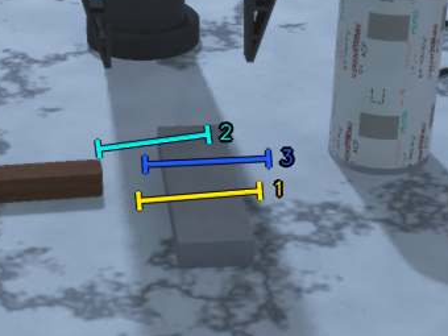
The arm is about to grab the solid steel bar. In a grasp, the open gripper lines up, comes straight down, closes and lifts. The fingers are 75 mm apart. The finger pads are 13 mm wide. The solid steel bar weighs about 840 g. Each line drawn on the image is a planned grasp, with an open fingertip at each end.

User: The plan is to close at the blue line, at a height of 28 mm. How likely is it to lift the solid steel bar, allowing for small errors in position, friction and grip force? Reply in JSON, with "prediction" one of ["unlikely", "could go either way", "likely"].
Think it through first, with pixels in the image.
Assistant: Open fingertips: (145, 164) and (268, 158)
Way in: clear.
Between the pads: nothing. They close 11 mm short of it.
Answer: {"prediction": "unlikely"}
